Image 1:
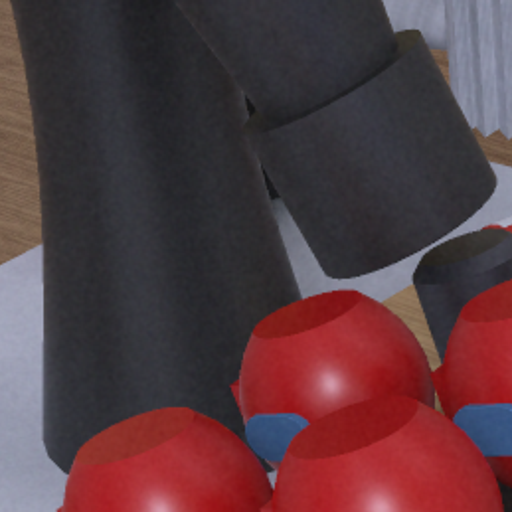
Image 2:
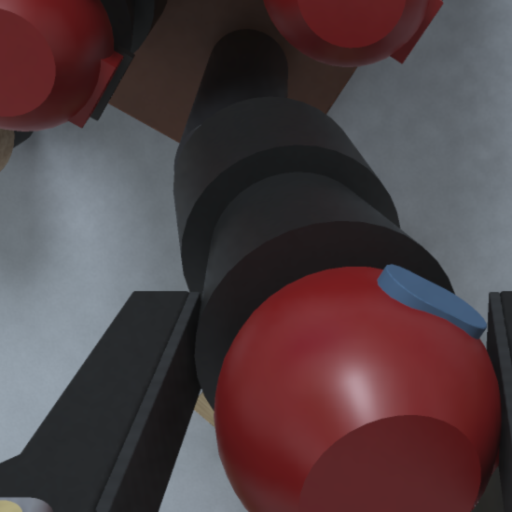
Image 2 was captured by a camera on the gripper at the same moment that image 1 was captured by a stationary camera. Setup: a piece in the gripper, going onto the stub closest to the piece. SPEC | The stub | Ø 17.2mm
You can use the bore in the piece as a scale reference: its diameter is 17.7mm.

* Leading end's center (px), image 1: (410, 226)
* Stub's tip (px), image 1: (464, 246)
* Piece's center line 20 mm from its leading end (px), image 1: (342, 102)
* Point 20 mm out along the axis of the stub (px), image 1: (419, 113)
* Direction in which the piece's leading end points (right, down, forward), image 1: [0.45, 0.78, 0.42]
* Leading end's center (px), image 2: (269, 187)
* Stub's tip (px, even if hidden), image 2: (229, 175)
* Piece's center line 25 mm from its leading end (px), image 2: (297, 256)
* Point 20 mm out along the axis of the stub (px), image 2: (219, 231)
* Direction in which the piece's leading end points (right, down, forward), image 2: [-0.28, -0.40, 0.87]
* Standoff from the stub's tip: 5.1 mm
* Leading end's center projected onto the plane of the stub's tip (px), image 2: (270, 174)
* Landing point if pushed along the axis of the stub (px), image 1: (422, 259)
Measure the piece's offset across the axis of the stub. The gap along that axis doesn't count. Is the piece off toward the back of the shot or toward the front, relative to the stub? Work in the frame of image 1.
Toward the back
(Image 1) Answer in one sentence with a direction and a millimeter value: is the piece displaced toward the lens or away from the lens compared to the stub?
It is displaced 0.9 mm away from the lens.
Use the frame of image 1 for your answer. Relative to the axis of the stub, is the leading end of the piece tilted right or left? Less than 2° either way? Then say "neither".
Right
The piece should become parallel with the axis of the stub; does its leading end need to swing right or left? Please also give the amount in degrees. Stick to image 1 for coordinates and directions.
Left, 10°
